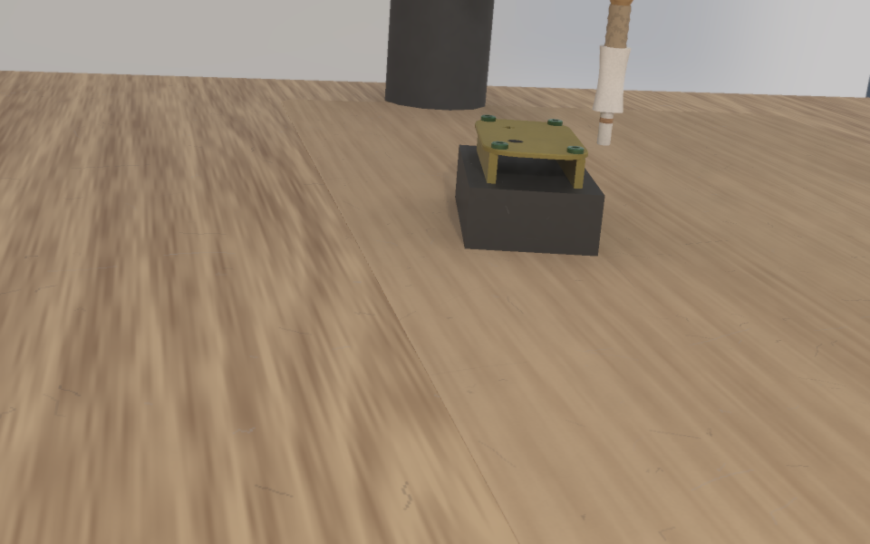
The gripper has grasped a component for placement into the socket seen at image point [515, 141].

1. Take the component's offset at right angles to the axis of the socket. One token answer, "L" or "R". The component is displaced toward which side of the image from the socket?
R

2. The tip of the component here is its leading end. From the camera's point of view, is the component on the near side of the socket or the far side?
The far side.

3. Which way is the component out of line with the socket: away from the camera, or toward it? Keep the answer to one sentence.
It is out of line away from the camera.

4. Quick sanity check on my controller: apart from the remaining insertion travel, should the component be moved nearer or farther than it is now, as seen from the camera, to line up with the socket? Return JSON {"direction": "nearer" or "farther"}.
{"direction": "nearer"}
